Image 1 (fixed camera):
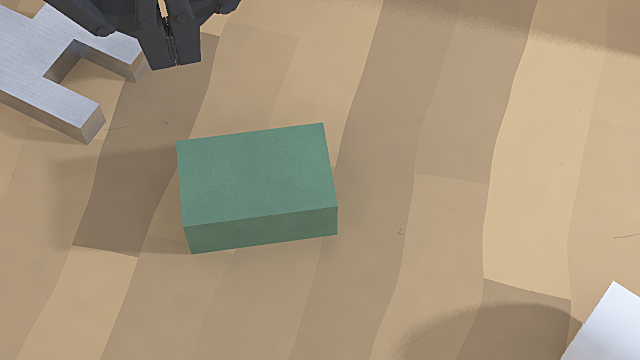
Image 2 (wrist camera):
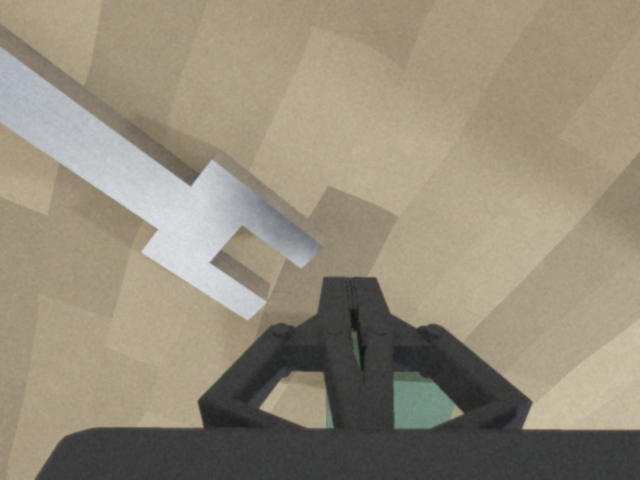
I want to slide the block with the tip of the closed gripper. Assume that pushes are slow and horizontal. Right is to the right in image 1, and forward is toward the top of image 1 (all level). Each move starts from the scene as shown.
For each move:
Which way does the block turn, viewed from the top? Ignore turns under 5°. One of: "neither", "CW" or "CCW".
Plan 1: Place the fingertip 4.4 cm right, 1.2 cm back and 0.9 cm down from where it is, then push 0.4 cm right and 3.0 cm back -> CW
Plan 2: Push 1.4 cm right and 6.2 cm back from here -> CCW
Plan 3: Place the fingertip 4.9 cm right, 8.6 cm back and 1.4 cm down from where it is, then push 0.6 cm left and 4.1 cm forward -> CCW
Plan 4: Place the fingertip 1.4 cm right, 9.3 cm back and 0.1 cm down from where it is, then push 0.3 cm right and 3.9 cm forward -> CW
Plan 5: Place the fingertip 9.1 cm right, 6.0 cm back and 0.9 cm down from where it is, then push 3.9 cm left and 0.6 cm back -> CW
